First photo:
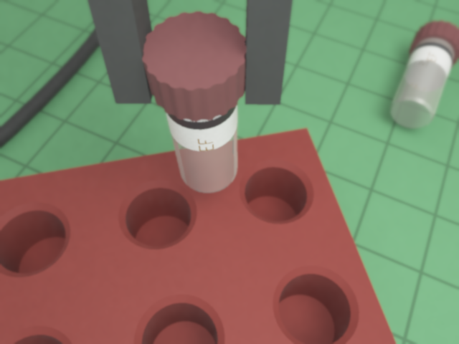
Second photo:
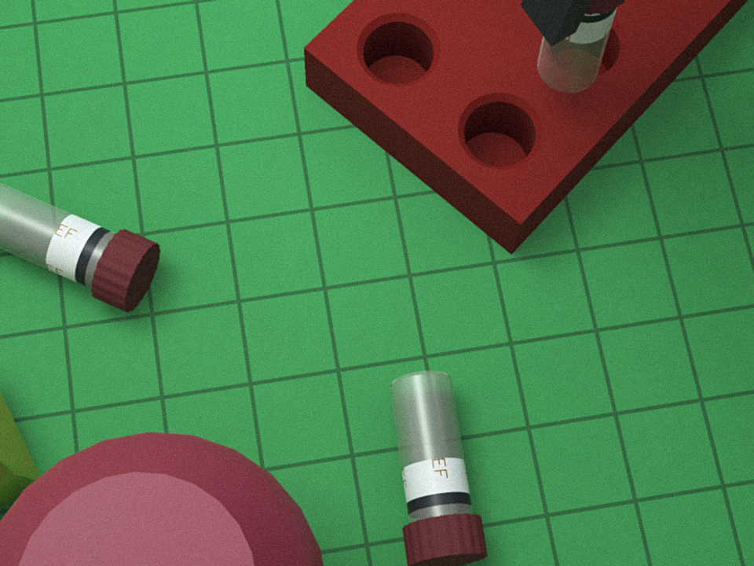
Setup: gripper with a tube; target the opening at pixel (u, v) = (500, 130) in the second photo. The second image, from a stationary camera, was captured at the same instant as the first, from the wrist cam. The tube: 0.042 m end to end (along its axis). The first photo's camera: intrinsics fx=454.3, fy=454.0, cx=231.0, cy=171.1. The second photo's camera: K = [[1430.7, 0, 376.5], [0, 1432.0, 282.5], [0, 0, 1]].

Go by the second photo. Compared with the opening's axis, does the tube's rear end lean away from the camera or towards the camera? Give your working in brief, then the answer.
Tip at [567, 68]
10 mm back along its center line: [573, 44]
If it were straight, that would be at [573, 47]
The difference has a component of 3.3 px away from the camera
At about 3.83 px/mm, that's 3.3 / 3.83 = 0.9 mm
Its rear end leans asin(0.9 / 10) = 5° that way, so its tip points towards the camera
Answer: away
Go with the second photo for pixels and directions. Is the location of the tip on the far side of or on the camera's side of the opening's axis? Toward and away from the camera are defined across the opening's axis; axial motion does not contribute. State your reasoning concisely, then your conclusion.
The second photo: tip at [567, 68], opening at [500, 130]
The first photo: tip at [208, 168], opening at [276, 190]
Let g be the gap along the axis, d the offset away from the second photo's camera, and s the offset to the right in the second photo
s ≈ 11.5 mm
In the second photo it looks 17.5 mm out along the axis: 0.45 g + 0.89 d - 0.03 s = 17.5
In the first photo it looks 1.2 mm out along the axis: 0.52 g - 0.7 d + 0.49 s = 1.2
Solving: g = 11.0 mm, d = 14.5 mm
Answer: far side
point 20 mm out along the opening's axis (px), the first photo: [286, 147]
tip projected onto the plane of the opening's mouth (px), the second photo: [560, 90]
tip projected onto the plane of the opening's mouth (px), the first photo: [209, 190]
